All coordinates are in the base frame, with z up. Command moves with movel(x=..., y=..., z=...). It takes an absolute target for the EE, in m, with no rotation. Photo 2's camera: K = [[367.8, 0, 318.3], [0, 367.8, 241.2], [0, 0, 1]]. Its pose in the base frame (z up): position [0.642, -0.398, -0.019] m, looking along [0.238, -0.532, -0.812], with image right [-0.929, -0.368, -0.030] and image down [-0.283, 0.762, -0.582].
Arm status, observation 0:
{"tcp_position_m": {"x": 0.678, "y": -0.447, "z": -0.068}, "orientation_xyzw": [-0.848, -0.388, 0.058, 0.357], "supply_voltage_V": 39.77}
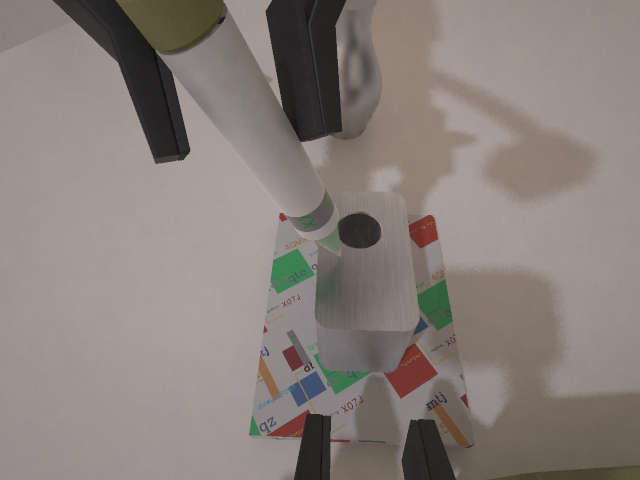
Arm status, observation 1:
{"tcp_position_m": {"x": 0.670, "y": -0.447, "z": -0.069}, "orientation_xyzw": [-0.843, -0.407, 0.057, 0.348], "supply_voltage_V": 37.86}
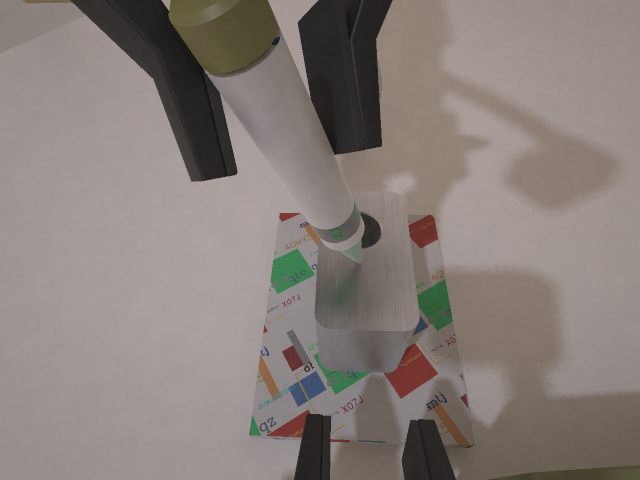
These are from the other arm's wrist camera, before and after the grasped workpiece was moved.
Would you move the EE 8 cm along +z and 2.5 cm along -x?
movel(x=0.645, y=-0.447, z=0.011)

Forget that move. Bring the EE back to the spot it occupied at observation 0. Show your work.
Now at {"x": 0.670, "y": -0.447, "z": -0.069}
Move by {"x": 0.008, "y": 0.000, "z": 0.001}
x: 0.670 + 0.008 = 0.678
y: -0.447 + 0.000 = -0.447
z: -0.069 + 0.001 = -0.068
Answer: movel(x=0.678, y=-0.447, z=-0.068)
